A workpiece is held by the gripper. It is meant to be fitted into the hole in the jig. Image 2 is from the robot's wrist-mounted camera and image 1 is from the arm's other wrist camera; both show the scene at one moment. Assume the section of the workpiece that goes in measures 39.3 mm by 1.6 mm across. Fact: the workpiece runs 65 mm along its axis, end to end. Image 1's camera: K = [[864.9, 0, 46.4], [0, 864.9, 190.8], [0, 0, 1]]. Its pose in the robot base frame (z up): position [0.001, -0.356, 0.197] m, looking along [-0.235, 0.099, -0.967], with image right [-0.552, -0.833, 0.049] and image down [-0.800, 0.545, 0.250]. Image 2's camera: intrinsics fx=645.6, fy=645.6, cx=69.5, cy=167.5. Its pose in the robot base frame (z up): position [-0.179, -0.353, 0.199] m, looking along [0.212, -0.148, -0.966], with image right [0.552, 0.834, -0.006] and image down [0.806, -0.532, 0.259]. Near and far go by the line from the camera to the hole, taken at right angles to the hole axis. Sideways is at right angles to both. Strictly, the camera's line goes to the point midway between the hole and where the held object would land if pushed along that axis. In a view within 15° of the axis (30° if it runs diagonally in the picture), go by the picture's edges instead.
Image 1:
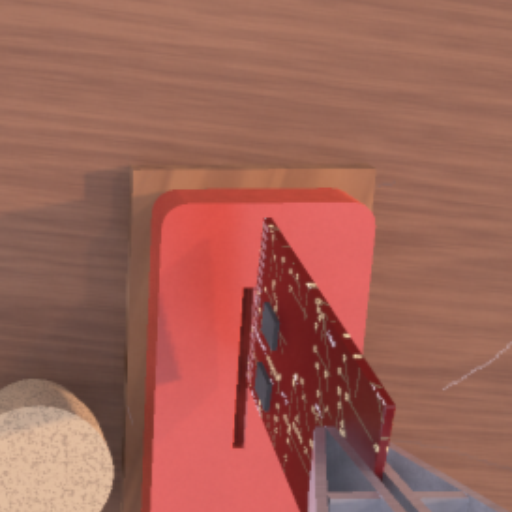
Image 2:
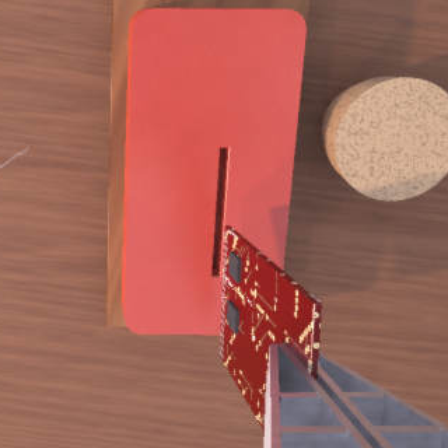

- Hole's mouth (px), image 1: (243, 370)
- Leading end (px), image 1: (258, 301)
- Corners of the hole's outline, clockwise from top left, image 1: (243, 288), (254, 288), (243, 448), (233, 448)
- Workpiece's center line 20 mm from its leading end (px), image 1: (283, 352)
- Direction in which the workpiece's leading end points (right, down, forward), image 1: [-0.02, -0.37, 0.93]
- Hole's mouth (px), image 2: (220, 214)
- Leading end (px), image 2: (224, 291)
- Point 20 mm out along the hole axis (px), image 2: (236, 238)
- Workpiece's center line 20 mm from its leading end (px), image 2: (244, 316)
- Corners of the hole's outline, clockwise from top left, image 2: (220, 148), (228, 148), (220, 276), (211, 276)
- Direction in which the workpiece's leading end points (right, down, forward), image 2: [-0.02, -0.14, 0.99]
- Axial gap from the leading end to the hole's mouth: 9.2 mm
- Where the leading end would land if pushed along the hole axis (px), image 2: (217, 278)
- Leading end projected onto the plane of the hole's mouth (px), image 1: (246, 286)
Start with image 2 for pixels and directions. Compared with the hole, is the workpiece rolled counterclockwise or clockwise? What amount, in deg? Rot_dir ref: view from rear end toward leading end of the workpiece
0.0°
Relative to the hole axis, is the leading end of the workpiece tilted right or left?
Left
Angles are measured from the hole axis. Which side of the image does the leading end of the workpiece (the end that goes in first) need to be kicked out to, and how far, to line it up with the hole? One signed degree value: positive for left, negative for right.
-5.0°
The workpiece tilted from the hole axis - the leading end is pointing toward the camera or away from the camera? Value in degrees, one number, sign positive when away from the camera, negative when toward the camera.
5.2
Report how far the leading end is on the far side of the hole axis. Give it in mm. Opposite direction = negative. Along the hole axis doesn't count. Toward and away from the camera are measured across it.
17.9
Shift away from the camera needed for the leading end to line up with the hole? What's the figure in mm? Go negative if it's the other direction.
-17.9
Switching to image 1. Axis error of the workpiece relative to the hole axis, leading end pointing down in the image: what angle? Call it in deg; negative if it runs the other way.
-7.0
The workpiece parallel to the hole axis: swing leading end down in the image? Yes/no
Yes
